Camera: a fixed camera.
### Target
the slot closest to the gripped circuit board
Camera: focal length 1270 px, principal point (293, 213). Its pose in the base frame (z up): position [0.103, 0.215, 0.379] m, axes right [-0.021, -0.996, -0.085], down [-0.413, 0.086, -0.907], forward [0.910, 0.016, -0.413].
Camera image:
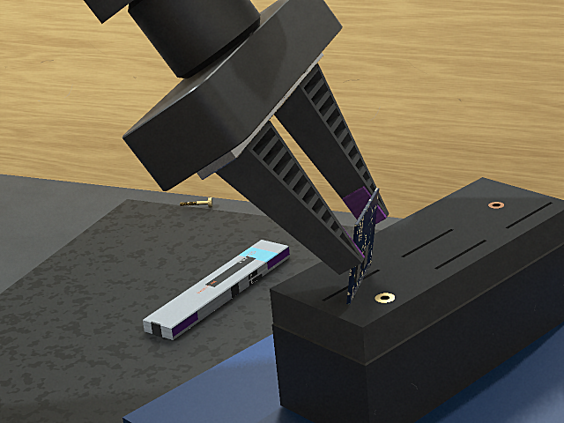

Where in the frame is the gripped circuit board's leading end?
(358, 284)
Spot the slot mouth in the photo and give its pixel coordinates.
(351, 284)
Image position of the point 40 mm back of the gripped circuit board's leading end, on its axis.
(366, 213)
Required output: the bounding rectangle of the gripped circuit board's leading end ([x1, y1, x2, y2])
[346, 264, 370, 304]
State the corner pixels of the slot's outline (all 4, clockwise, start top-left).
(321, 300), (377, 269), (380, 270), (324, 301)
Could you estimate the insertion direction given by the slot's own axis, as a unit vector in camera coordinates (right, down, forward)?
[0.09, 0.91, 0.41]
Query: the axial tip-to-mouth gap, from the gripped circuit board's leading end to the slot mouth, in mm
2 mm
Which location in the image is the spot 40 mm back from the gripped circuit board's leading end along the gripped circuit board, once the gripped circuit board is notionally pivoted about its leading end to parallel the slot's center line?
(353, 211)
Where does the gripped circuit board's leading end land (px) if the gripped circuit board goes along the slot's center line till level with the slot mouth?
(359, 288)
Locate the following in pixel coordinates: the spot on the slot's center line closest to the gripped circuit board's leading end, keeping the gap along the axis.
(351, 281)
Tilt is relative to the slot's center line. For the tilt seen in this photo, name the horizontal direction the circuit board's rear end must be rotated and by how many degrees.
Left, 9°
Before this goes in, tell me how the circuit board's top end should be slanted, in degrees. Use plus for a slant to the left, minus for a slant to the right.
+9°
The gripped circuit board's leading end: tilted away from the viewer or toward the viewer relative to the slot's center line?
away
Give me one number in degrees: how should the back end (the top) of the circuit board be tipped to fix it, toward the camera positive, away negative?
-4°
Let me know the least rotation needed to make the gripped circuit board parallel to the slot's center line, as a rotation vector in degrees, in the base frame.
[-9, 4, 0]
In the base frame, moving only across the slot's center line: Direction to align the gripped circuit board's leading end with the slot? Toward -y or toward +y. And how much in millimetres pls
+y, 4 mm
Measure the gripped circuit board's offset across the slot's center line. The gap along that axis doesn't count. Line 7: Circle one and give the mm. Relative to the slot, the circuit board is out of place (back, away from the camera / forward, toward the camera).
Forward, toward the camera, 4 mm
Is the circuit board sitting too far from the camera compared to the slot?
No
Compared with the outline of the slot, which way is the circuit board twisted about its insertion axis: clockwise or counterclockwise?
It's twisted counterclockwise.
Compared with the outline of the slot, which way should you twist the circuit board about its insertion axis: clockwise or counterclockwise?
Twist it clockwise.
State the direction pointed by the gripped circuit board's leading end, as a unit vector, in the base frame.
[0.08, 0.15, -0.99]
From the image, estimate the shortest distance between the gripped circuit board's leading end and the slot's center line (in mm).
5 mm
